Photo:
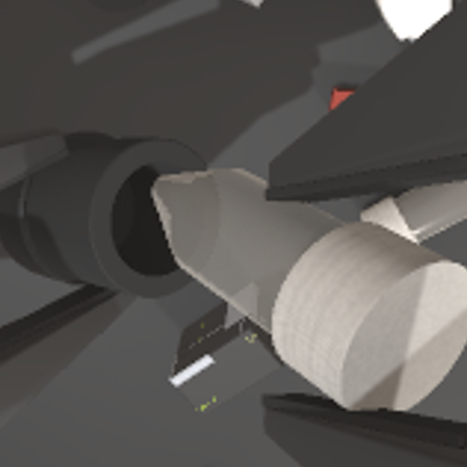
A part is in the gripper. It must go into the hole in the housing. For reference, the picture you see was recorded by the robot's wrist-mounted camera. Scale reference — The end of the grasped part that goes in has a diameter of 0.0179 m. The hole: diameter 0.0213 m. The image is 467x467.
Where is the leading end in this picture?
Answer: (163, 188)
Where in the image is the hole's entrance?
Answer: (159, 219)
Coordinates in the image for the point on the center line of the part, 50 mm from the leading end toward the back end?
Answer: (382, 326)
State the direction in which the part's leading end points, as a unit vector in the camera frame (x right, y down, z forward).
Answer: [-0.46, -0.44, 0.77]
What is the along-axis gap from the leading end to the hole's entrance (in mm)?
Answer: 9.4 mm
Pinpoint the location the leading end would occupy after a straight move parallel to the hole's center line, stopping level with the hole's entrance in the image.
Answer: (132, 185)
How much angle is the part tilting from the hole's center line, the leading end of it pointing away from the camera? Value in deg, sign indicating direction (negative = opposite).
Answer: -1
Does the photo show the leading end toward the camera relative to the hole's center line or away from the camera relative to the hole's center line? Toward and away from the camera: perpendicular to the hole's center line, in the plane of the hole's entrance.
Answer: toward
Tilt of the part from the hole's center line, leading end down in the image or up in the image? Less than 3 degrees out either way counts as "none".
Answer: up
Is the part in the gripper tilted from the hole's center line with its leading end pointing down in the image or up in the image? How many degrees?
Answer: up, 17 degrees
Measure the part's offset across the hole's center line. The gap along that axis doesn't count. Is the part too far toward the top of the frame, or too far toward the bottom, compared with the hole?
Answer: Too far toward the top
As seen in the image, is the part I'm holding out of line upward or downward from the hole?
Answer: upward
